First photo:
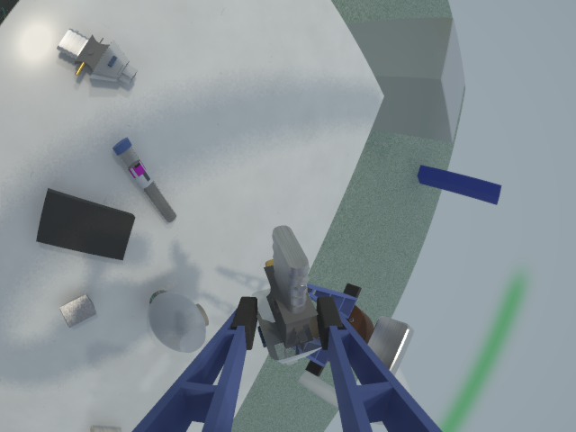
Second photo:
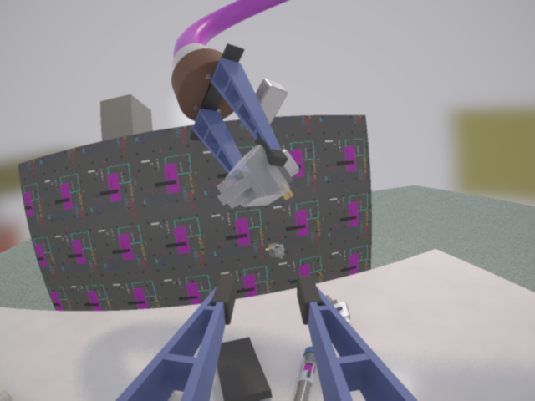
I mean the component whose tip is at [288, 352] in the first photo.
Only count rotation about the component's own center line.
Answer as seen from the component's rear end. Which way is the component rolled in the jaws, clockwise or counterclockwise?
Counterclockwise
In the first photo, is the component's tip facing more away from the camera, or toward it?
Away
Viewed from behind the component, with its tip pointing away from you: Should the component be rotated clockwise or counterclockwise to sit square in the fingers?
Clockwise
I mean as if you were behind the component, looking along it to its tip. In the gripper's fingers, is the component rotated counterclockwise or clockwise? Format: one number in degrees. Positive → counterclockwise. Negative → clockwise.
18.7
